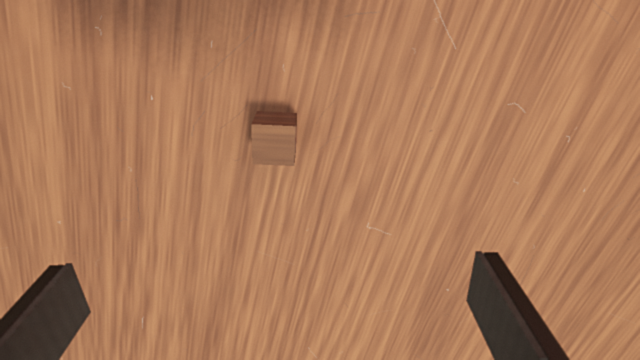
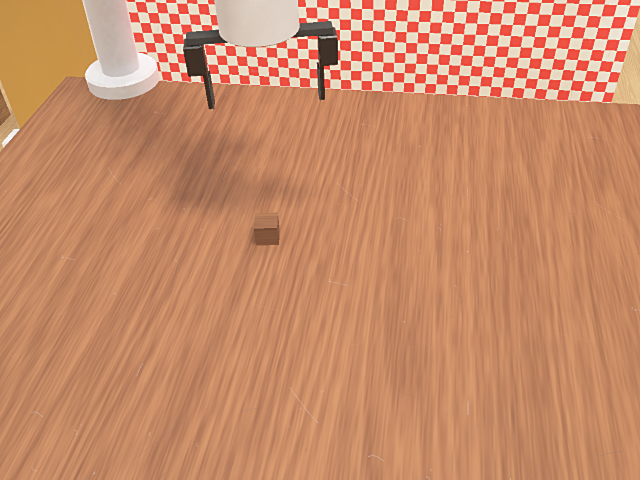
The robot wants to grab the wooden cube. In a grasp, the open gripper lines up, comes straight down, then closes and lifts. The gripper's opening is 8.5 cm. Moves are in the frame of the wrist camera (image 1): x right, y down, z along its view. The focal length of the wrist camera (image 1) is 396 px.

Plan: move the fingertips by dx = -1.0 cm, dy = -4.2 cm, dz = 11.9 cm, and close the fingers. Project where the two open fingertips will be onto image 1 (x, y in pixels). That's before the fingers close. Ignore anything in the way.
(200, 144) and (364, 140)

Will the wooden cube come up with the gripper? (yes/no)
yes

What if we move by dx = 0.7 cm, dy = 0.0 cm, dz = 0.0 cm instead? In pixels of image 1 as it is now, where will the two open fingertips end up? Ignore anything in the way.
(116, 287) and (503, 276)

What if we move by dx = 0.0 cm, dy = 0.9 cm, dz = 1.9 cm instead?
(126, 301) and (442, 291)

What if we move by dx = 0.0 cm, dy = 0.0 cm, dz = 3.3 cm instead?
(147, 258) and (429, 249)
